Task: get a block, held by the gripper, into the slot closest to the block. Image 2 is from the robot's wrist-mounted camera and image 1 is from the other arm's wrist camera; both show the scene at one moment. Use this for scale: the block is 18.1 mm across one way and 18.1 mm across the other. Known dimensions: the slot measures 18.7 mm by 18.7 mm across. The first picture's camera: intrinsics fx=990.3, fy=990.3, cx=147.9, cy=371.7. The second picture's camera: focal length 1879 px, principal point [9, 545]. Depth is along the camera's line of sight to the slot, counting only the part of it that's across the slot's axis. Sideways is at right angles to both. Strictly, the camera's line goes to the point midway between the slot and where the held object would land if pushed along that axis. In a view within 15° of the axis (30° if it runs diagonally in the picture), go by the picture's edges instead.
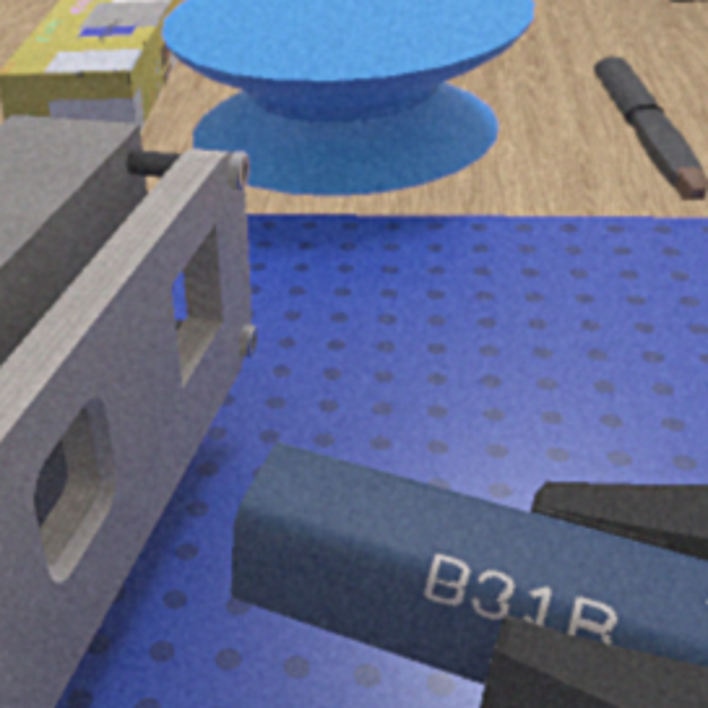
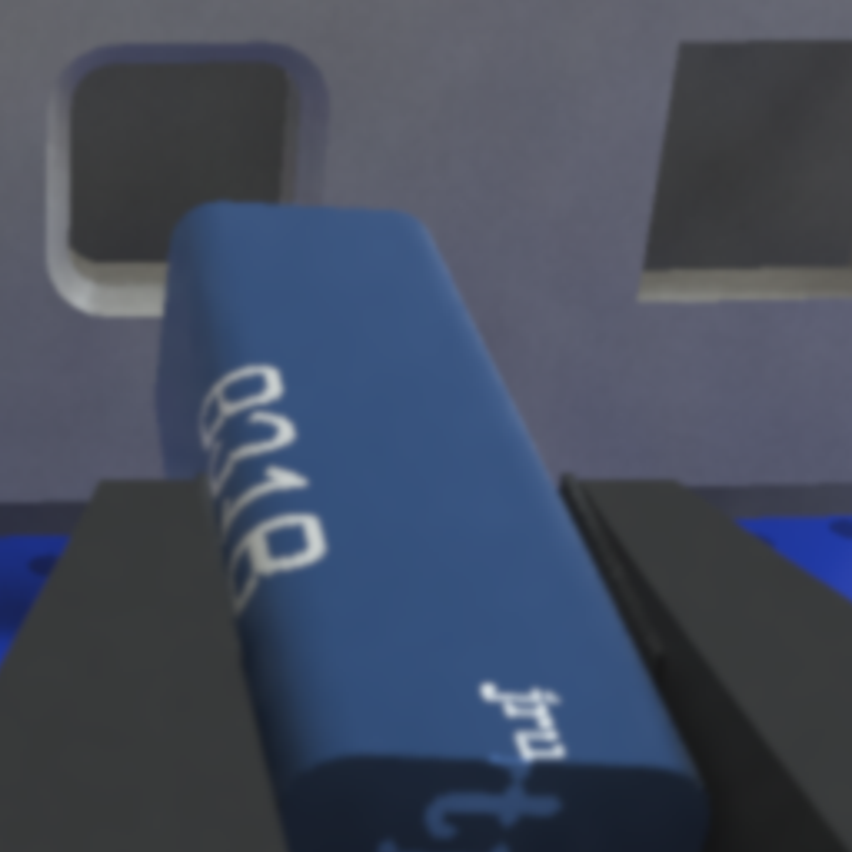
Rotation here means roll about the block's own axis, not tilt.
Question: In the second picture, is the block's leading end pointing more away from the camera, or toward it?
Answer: Away
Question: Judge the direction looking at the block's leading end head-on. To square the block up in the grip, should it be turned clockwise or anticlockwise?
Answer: Clockwise
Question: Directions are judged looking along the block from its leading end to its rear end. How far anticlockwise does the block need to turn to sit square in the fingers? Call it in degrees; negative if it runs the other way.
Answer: -3
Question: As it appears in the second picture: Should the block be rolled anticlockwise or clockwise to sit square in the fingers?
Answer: Anticlockwise
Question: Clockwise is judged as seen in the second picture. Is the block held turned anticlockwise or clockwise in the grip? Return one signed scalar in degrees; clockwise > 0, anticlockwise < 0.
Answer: 3
